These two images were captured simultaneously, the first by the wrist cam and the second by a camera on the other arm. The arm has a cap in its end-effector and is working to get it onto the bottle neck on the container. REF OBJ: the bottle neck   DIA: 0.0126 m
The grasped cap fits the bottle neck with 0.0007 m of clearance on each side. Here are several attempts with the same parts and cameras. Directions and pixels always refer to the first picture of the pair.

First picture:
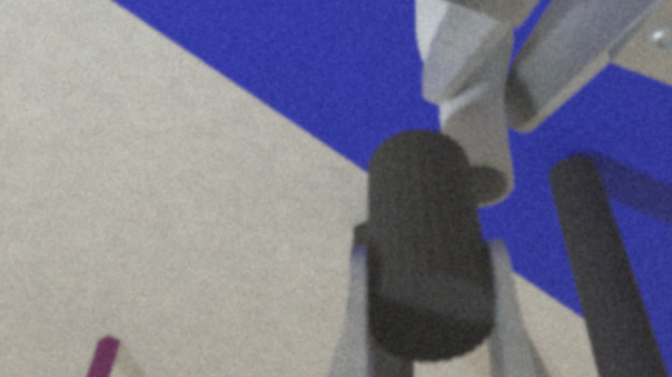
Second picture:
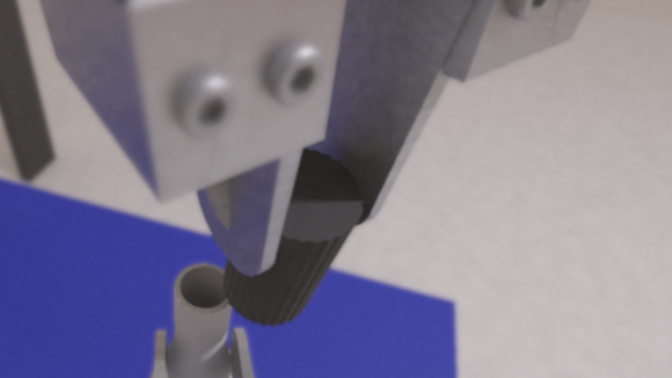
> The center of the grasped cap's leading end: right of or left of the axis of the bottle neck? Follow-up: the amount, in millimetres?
10 mm left
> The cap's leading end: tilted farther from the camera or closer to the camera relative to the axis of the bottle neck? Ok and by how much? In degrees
8° farther
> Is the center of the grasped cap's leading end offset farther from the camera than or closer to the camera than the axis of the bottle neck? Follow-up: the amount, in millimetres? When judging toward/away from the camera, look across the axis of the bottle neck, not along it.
7 mm closer

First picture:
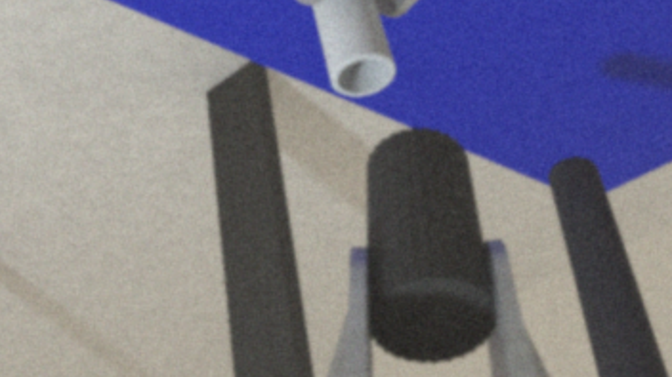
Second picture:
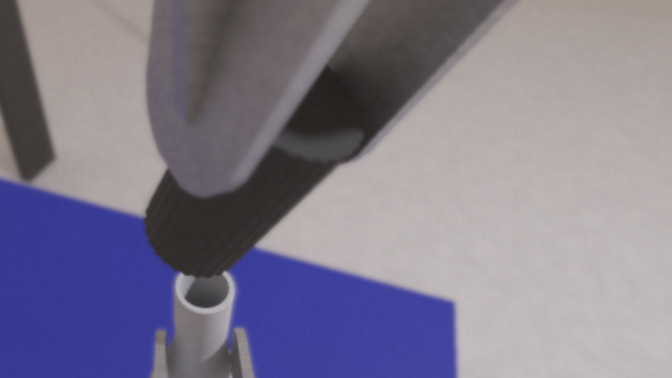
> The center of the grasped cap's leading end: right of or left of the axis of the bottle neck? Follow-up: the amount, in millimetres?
5 mm right
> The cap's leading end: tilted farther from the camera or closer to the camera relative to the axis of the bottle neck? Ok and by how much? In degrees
20° farther
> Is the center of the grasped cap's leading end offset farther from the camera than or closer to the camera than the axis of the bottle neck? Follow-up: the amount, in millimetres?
2 mm closer

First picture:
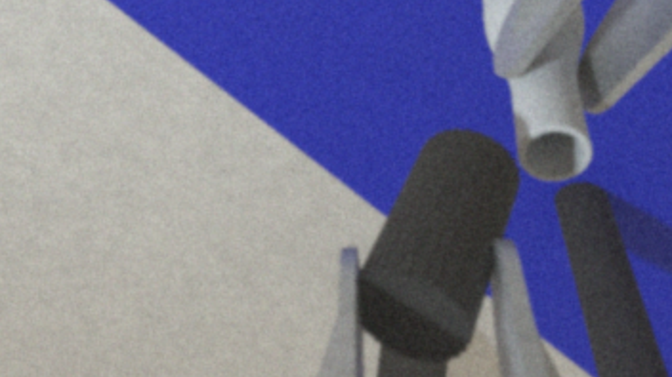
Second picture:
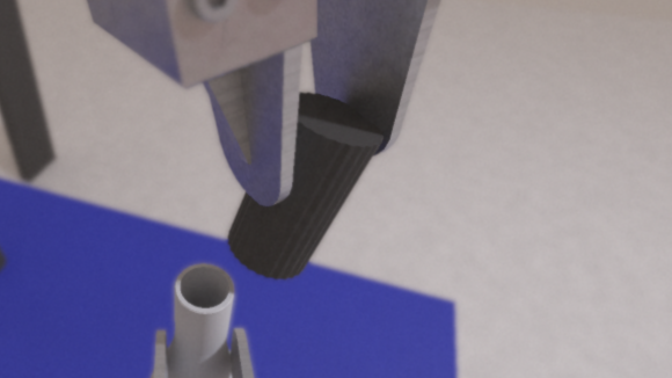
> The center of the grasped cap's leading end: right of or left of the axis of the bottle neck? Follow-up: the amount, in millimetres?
15 mm left

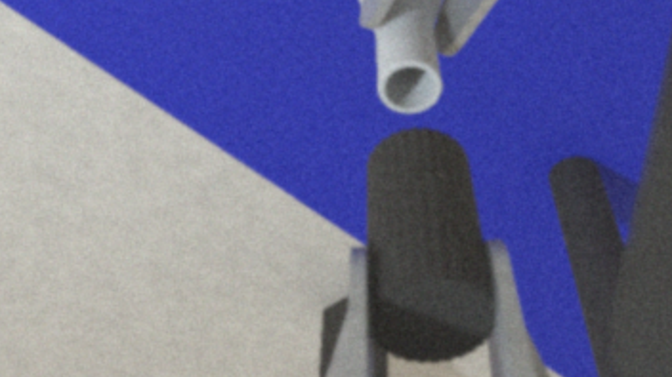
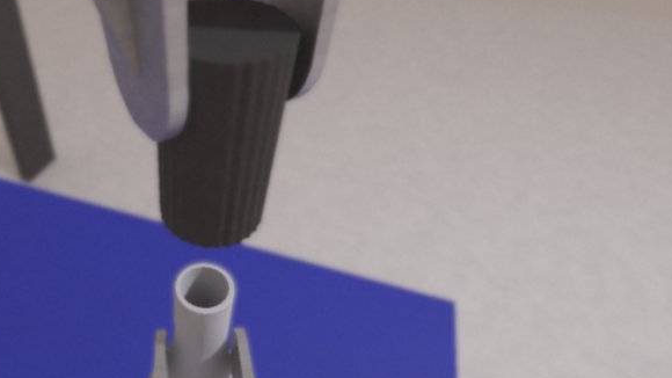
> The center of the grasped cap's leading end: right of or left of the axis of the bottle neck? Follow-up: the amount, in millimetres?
0 mm
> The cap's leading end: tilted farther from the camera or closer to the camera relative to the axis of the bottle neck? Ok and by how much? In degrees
0°
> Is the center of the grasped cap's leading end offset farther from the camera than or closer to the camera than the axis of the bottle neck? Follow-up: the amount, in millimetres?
0 mm
